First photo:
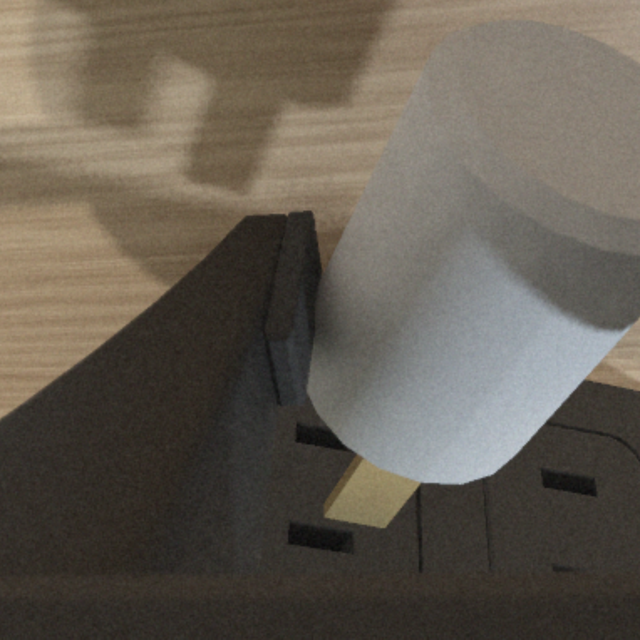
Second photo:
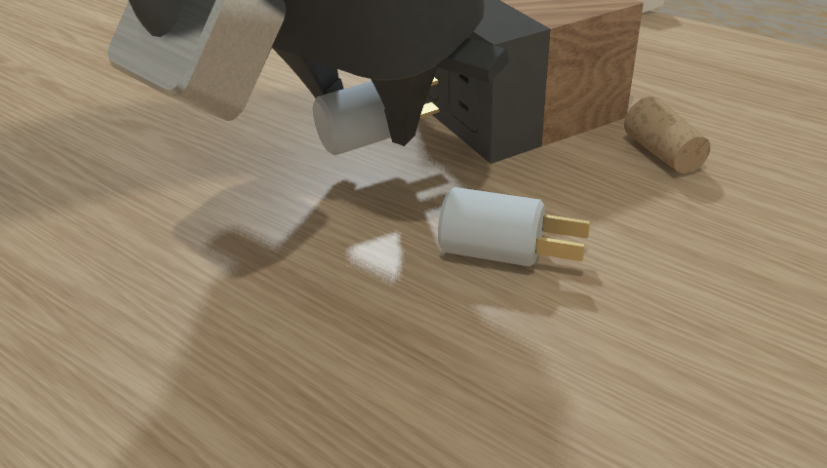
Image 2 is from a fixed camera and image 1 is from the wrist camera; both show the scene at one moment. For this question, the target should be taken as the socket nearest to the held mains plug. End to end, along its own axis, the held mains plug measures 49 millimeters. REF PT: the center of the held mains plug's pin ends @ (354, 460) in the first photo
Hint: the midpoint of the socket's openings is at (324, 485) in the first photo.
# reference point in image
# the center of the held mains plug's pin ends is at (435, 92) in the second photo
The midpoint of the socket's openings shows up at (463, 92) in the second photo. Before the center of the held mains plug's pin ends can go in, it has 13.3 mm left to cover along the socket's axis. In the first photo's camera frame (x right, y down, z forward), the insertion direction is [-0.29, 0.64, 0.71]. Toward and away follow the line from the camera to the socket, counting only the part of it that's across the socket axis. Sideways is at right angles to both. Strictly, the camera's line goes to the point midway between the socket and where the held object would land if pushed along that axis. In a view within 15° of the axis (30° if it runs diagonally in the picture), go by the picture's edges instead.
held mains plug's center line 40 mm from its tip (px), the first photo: (530, 198)
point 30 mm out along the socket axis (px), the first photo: (412, 340)
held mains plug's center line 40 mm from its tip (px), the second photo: (343, 121)
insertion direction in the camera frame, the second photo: [0.88, -0.32, 0.36]
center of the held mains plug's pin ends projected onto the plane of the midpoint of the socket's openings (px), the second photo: (464, 84)
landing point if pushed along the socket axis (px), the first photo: (319, 515)

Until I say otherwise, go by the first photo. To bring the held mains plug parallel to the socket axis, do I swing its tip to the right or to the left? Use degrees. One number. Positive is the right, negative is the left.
+1

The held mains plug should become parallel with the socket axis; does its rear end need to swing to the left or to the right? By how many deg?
left, 1°

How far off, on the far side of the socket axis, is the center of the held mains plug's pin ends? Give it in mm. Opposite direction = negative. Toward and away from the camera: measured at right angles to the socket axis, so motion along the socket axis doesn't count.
-3.6

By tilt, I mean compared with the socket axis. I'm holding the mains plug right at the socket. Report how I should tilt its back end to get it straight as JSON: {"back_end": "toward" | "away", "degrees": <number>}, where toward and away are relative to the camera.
{"back_end": "toward", "degrees": 2}

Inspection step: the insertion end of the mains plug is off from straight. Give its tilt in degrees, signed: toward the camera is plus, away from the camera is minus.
2°

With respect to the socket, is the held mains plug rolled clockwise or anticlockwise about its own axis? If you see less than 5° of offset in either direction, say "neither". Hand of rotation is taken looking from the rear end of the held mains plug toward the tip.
neither

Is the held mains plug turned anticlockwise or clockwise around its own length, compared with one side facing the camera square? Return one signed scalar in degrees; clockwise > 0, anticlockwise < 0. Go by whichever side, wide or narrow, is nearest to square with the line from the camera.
-28
